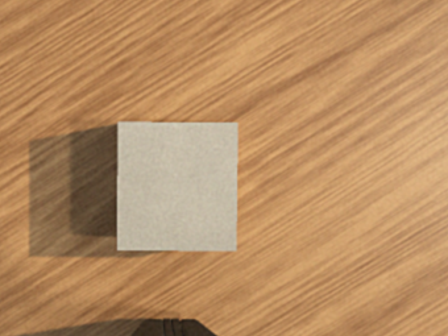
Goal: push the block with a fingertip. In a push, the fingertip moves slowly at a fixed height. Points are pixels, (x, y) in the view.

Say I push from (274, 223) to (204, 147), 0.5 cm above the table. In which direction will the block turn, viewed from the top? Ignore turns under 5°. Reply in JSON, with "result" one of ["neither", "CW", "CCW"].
{"result": "CCW"}
